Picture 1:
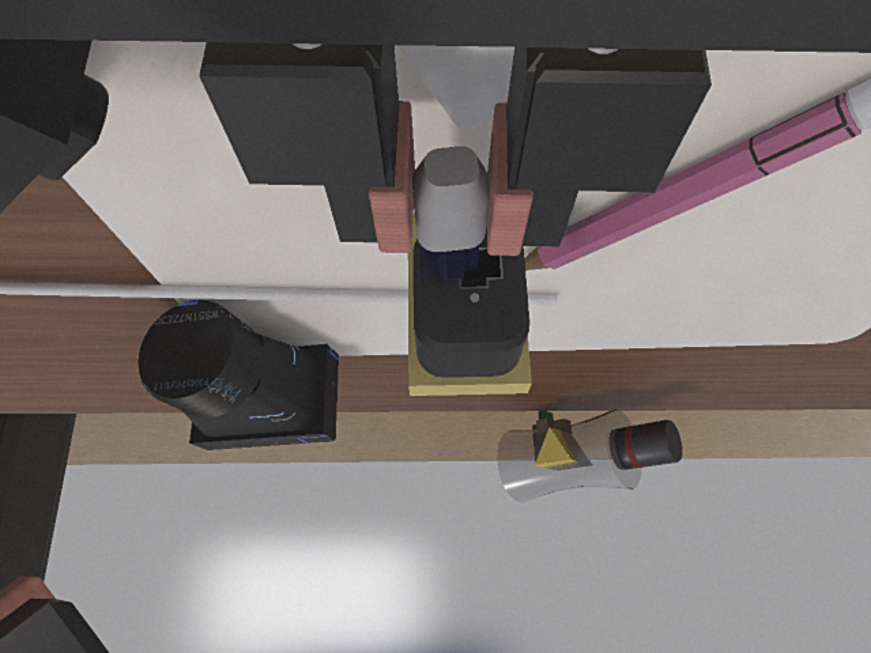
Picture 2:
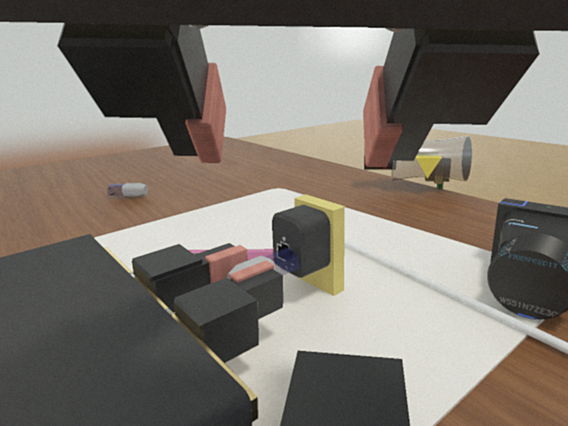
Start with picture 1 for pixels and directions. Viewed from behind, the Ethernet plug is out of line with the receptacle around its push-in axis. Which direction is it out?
Counterclockwise

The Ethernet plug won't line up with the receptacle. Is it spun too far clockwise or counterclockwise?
It's spun 6° too far counterclockwise.

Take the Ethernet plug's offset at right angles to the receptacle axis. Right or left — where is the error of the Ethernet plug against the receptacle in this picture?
Left
